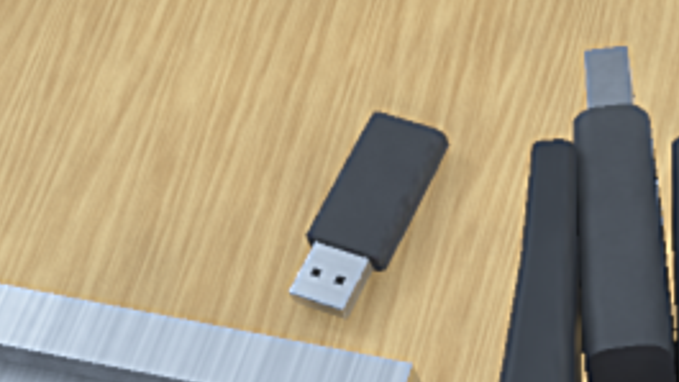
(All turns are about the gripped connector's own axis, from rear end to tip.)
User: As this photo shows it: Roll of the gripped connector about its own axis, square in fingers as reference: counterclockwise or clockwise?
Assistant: Counterclockwise

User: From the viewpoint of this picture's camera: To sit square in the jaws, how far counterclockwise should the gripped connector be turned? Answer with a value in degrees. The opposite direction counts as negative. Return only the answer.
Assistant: -5
